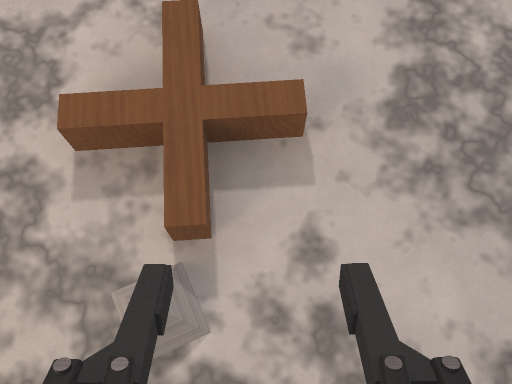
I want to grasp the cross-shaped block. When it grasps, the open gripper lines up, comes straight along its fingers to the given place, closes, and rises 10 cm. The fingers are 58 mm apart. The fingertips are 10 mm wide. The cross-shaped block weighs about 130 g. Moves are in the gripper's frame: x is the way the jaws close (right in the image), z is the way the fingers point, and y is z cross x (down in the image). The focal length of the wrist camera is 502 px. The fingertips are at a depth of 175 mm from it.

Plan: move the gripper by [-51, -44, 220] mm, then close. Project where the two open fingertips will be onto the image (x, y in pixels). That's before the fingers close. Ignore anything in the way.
[137, 13] and [222, 13]

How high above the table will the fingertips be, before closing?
24 mm

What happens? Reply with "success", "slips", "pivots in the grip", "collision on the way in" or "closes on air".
success

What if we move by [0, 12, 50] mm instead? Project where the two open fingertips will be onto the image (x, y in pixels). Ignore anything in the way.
[190, 223] and [321, 222]

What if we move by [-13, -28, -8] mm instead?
[119, 221] and [309, 220]

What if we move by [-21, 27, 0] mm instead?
[121, 332] and [276, 331]

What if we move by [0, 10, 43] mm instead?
[188, 227] and [323, 226]

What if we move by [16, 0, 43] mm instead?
[226, 207] and [363, 207]

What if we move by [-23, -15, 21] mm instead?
[114, 207] and [271, 206]

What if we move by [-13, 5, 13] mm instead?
[143, 262] and [297, 261]

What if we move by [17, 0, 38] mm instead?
[226, 215] and [367, 214]
